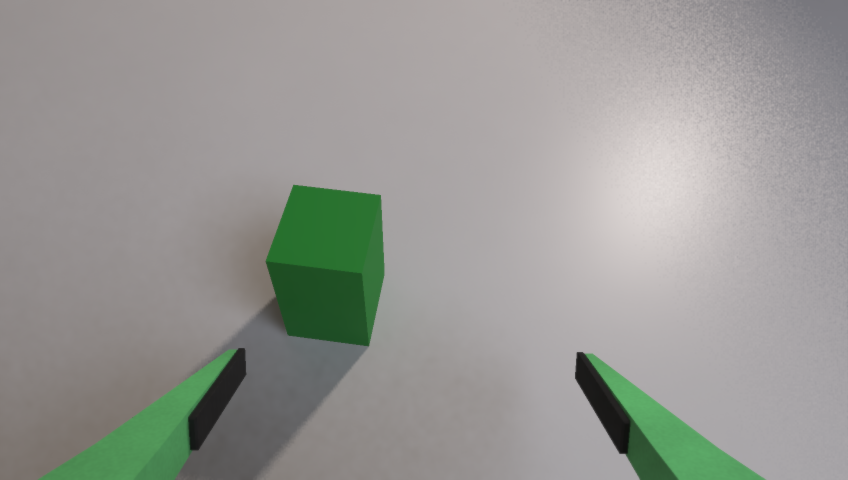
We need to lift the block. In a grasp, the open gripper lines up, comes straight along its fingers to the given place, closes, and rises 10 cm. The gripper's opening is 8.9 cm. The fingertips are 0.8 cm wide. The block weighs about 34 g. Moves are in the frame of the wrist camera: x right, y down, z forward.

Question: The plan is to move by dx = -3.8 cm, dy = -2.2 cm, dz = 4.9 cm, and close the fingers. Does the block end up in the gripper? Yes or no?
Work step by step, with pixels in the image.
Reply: Open fingertips: (178, 271) and (433, 274)
Their height above the table: 1.0 cm
Way in: clear.
The fingers overlap it by 3.3 cm from their tips.
Width at the pads: 2.7 cm
Once gripped, the pads press on it head-on.
Weight: about 34 g
Center of mass: (332, 268)
The pads can hold that.
Answer: Yes

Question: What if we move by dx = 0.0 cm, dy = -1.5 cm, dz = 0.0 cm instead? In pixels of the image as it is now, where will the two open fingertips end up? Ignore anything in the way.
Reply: (246, 304) and (575, 308)

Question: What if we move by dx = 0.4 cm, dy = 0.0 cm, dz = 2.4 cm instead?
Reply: (279, 346) and (567, 349)

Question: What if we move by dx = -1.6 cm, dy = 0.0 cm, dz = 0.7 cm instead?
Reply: (195, 356) and (513, 360)

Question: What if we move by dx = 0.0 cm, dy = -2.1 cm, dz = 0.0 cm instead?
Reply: (246, 283) and (575, 288)
